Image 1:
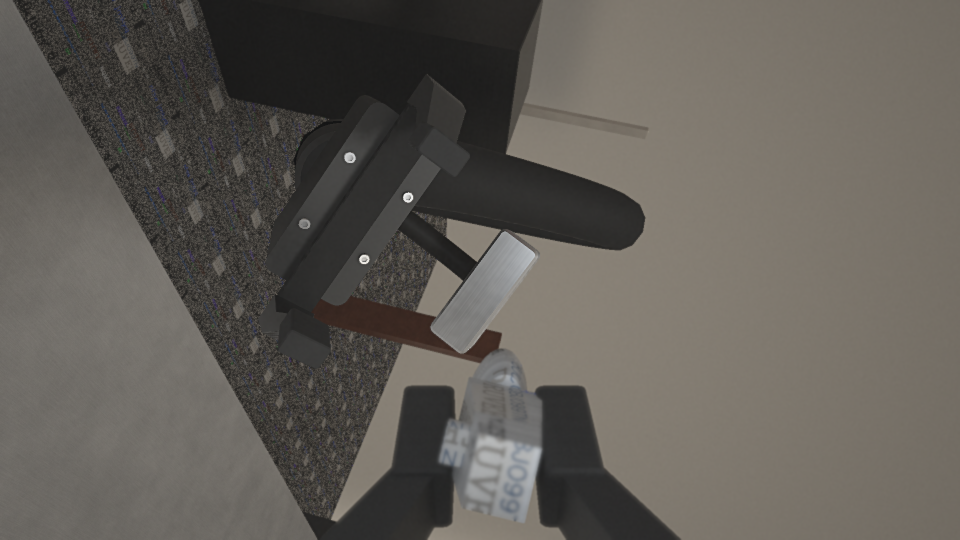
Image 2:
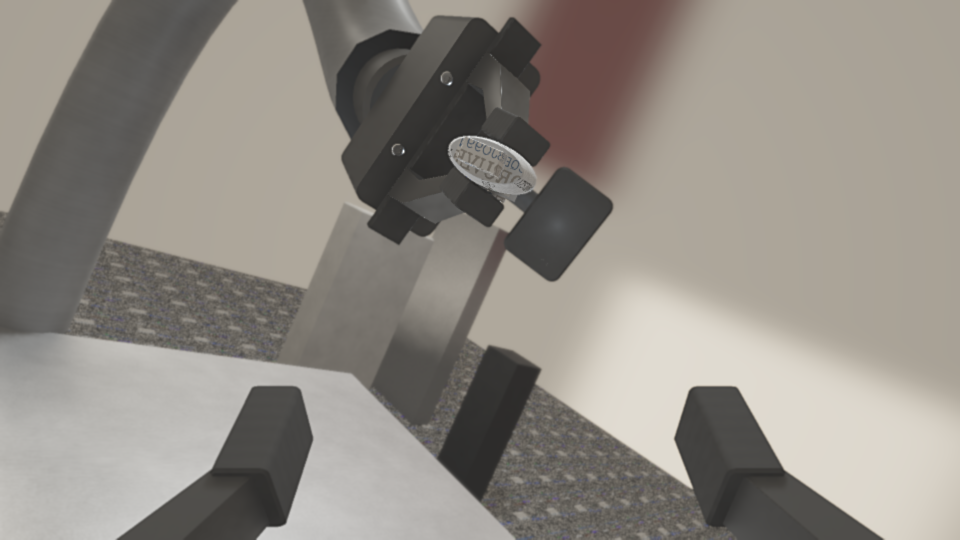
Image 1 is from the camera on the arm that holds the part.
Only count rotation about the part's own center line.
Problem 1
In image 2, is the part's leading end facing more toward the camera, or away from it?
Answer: toward

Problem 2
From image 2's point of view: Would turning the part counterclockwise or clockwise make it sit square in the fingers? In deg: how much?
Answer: 13.4 deg clockwise
